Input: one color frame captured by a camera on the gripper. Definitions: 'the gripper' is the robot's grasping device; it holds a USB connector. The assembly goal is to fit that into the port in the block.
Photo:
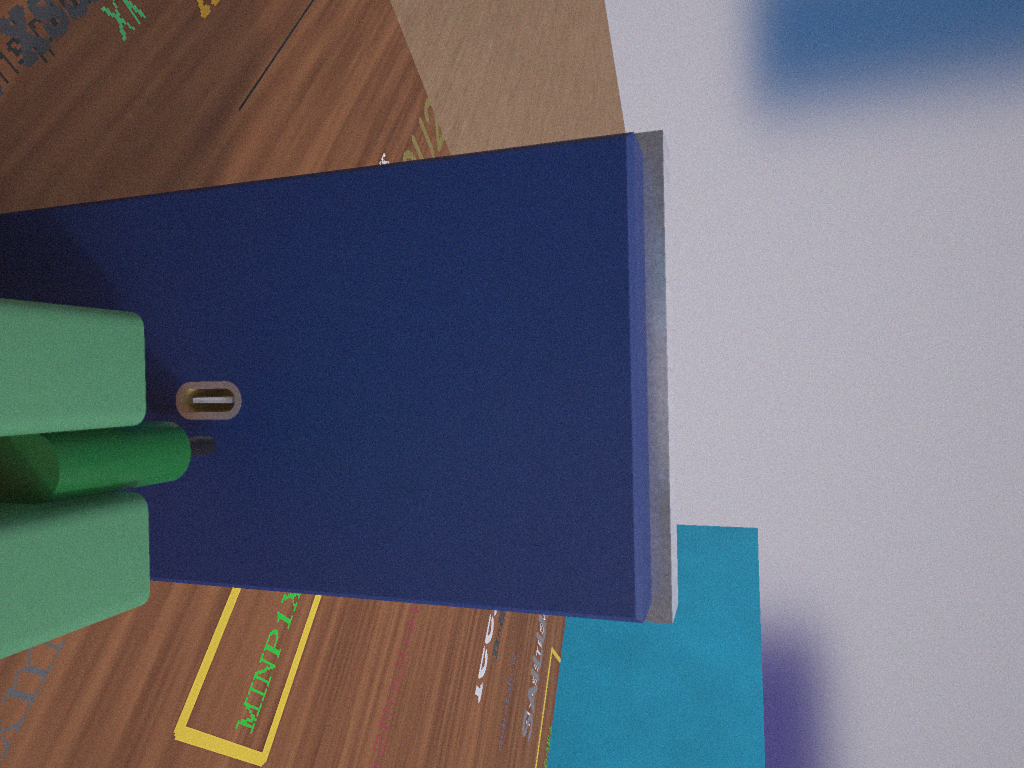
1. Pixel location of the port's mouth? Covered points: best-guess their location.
(208, 400)
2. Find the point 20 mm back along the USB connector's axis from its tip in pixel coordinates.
(51, 462)
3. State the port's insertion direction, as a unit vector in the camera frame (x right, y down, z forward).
[0.31, -0.01, 0.95]
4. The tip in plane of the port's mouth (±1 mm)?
no
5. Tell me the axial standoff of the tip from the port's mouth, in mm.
2.6 mm
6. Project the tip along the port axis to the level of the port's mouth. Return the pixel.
(206, 443)
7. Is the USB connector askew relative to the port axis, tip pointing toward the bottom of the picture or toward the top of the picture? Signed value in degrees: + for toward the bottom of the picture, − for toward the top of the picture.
0
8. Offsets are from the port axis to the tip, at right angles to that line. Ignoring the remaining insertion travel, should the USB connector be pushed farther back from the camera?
No.
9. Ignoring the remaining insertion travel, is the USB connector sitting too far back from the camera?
Yes.
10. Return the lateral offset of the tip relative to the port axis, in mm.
5.9 mm
